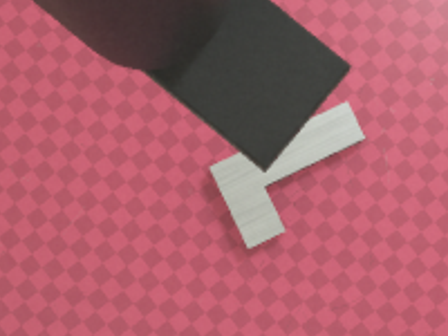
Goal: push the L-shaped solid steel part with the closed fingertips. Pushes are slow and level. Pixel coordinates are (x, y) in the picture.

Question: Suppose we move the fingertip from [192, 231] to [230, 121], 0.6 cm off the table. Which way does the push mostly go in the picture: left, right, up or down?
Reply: up

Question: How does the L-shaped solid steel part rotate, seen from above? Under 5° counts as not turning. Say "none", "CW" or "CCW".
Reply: CW
